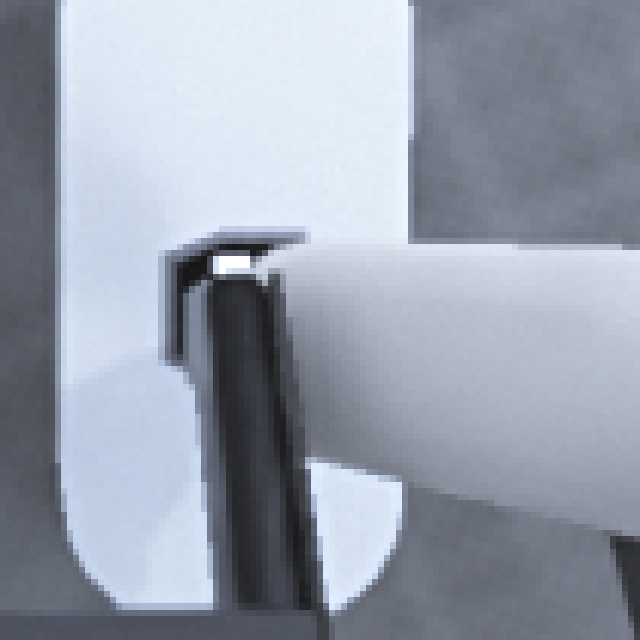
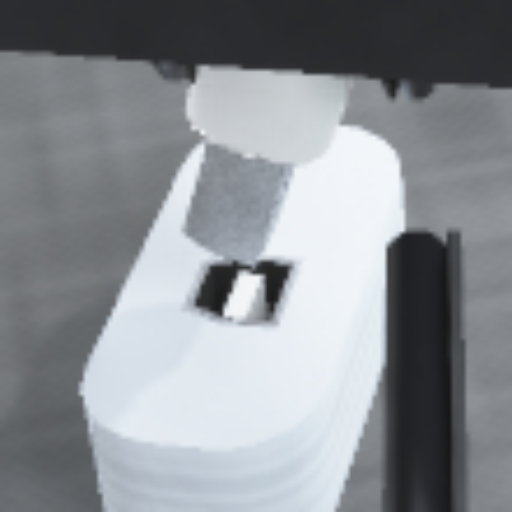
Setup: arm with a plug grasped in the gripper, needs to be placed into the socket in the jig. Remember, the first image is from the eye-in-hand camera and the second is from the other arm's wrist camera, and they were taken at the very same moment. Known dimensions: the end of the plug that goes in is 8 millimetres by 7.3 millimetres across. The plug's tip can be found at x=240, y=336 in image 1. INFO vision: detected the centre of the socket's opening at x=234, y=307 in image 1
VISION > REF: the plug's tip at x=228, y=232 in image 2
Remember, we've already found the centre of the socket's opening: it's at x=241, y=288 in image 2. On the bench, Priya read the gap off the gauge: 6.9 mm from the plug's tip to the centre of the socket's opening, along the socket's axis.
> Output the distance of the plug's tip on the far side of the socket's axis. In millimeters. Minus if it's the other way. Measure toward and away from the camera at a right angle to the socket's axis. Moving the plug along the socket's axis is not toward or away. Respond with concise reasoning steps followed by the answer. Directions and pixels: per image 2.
Tip at x=228, y=232, socket at x=241, y=288
Gap along the axis ≈ 6.9 mm
Pushed straight in, it lands at x=236, y=292
Its miss has a component of 3.0 px nearer to the camera
Scale that way ≈ 6.87 px/mm
Offset = 3.0 / 6.87 = 0.4 mm
Answer: -0.4

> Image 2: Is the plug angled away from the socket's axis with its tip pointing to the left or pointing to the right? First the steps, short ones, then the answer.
Tip at x=228, y=232
10 mm back along its center line: x=254, y=142
If it were straight, that would be at x=216, y=142
The difference has a component of 37.7 px to the right
At about 11.51 px/mm, that's 37.7 / 11.51 = 3.3 mm
Its tail end leans asin(3.3 / 10) = 19° that way, so its tip points to the left
Answer: Left
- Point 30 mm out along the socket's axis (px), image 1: x=296, y=406
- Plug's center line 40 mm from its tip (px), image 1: x=612, y=384
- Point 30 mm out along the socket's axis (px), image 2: x=205, y=11
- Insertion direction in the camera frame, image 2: [0.06, 0.80, 0.60]
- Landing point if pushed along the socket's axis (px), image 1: x=229, y=317

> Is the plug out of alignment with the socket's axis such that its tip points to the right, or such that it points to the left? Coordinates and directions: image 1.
Left
